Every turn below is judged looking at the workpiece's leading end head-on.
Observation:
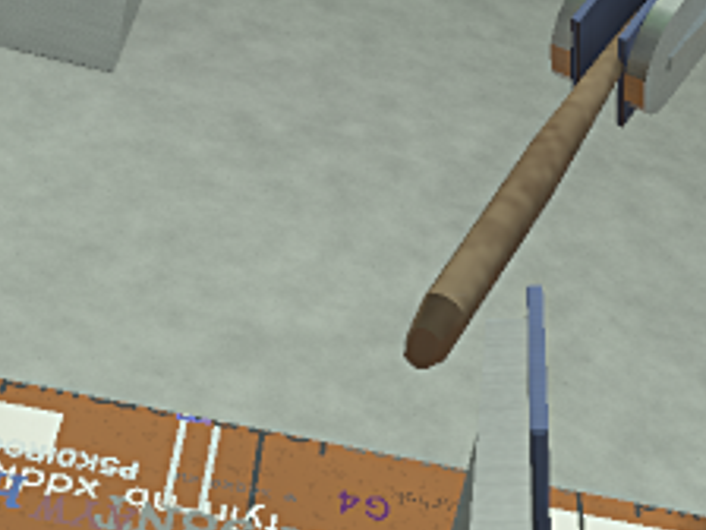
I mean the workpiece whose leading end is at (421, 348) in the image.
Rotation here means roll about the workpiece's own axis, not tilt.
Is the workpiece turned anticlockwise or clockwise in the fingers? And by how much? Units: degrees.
Clockwise, 16°
